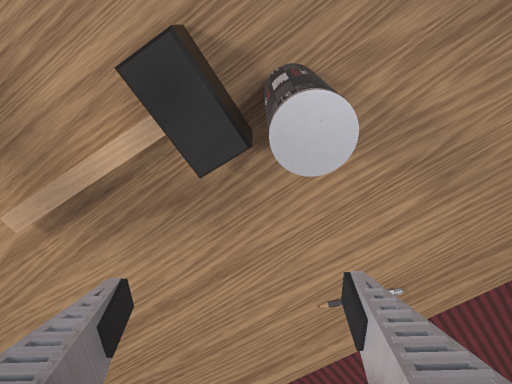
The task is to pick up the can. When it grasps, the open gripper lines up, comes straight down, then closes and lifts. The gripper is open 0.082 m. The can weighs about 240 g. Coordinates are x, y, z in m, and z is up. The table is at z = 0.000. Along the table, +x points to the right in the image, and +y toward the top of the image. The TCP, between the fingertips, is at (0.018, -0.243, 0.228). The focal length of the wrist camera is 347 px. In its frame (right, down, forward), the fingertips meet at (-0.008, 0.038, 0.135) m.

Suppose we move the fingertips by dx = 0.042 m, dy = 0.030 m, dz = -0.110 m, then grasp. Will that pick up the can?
Yes.

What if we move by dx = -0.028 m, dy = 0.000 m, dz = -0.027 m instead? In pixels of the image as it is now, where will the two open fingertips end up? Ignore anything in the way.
(88, 250) and (266, 245)

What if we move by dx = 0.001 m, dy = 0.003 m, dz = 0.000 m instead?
(133, 287) and (345, 281)

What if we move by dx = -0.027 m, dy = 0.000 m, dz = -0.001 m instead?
(64, 289) and (273, 284)

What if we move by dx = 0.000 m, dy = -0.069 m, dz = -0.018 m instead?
(163, 368) and (319, 364)
